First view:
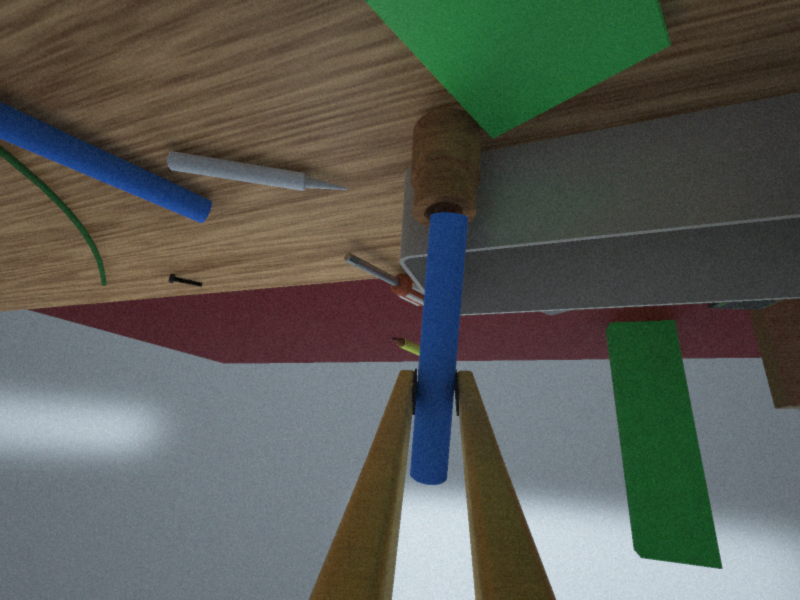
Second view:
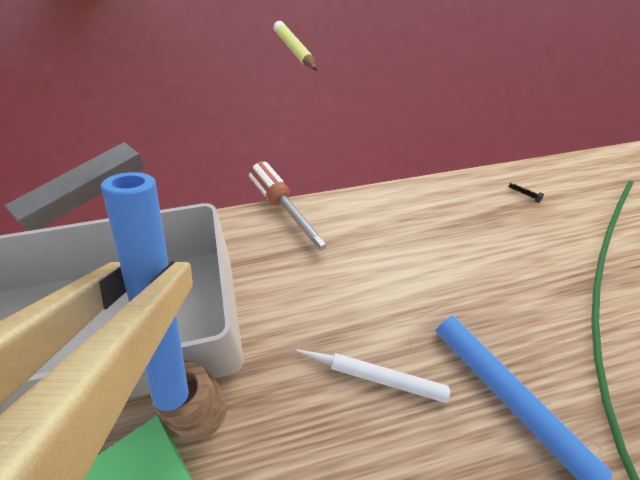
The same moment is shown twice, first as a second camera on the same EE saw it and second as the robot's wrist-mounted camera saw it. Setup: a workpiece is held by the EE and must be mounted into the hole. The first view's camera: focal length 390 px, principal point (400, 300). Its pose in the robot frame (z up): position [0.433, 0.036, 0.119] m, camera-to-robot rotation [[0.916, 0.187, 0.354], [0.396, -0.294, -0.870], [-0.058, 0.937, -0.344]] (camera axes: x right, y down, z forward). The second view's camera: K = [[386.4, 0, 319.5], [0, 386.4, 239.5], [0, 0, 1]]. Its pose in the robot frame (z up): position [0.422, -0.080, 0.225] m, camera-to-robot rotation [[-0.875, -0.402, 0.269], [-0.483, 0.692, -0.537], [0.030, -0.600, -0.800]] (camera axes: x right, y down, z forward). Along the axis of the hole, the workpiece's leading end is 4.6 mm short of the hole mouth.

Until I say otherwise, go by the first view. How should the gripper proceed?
Tilt the workpiece's back end 3° to the right and 20° toward the viewer, pivoting on its tip. Move the workpiece 2.1 mm to the left and 4.8 mm away from the viewer. Then guide it straight in.
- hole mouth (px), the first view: (444, 214)
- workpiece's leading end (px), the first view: (449, 216)
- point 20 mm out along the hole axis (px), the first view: (443, 253)
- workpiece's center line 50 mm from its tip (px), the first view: (440, 330)
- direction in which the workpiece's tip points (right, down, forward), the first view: [0.08, -1.00, -0.01]
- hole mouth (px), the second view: (179, 388)
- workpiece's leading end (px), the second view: (170, 395)
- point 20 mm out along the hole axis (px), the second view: (168, 375)
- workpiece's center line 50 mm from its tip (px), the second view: (156, 322)
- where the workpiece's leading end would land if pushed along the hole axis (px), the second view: (173, 398)
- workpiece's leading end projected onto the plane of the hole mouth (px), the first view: (449, 207)
